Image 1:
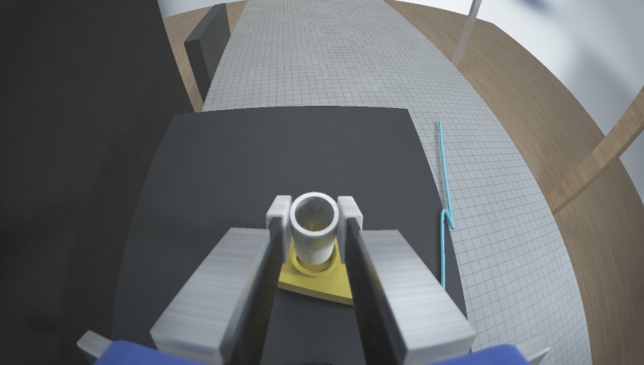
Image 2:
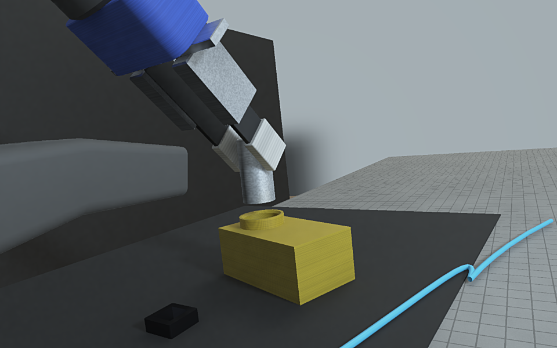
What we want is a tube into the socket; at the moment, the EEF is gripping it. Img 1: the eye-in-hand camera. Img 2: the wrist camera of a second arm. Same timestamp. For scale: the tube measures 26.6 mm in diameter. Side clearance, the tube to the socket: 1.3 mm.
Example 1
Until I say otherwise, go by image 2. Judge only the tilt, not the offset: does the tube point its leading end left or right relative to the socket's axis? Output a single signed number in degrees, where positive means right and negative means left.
0
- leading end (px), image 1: (313, 246)
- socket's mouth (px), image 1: (314, 251)
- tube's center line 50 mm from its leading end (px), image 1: (314, 215)
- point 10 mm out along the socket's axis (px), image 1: (314, 247)
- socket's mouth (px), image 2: (261, 214)
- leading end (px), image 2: (259, 200)
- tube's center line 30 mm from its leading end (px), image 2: (255, 164)
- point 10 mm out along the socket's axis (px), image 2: (260, 202)
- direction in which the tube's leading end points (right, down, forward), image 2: [0.10, 0.99, 0.11]
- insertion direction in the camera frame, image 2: [0.11, 0.99, 0.11]
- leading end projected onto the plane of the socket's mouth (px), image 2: (260, 214)
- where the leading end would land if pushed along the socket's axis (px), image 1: (313, 251)
